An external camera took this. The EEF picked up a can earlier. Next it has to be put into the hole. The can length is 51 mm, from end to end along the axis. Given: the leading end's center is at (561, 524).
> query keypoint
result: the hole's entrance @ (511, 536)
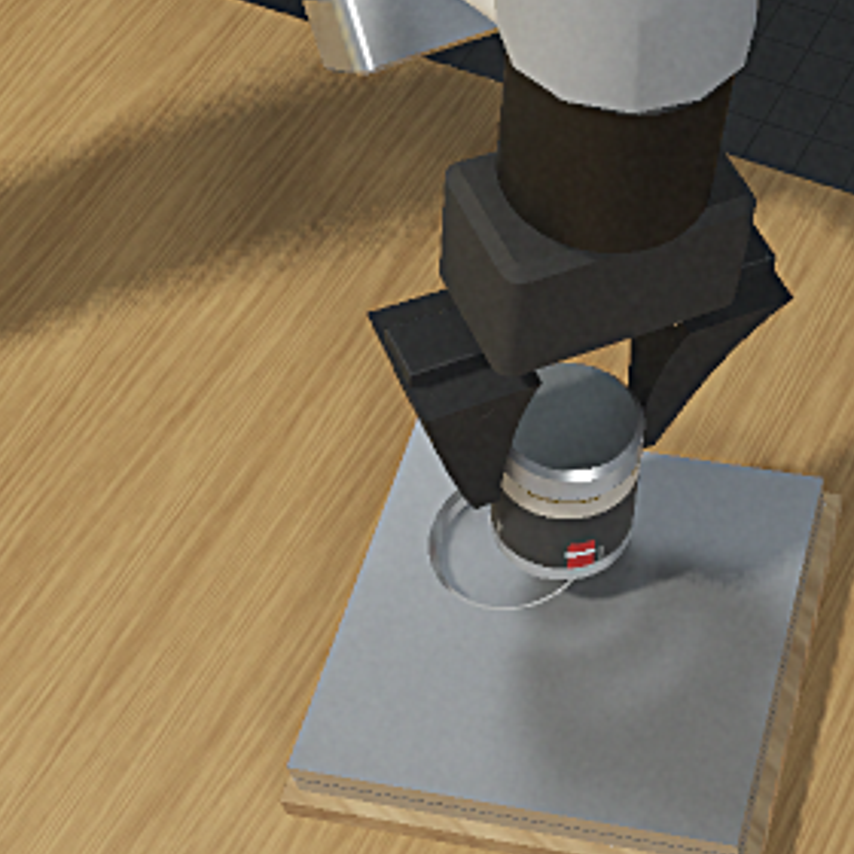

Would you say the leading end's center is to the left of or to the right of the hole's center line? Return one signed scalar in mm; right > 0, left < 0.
14.6
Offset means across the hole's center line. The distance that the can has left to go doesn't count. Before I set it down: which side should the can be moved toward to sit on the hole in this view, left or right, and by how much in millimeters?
Left, 14.6 millimeters
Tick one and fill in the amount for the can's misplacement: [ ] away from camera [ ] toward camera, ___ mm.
Toward camera, 9.2 mm
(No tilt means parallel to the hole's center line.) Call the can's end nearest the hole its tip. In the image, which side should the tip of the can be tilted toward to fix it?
Right
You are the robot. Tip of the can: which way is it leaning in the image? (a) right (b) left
b
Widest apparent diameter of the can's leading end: 127 px
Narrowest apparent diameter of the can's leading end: 104 px
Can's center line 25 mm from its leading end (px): (565, 473)
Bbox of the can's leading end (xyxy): [497, 472, 624, 577]
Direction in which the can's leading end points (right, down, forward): [-0.14, 0.64, 0.75]
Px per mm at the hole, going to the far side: 2.9
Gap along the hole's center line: 13.7 mm
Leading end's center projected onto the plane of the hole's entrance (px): (567, 548)
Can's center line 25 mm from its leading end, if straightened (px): (549, 477)
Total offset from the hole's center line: 17.3 mm
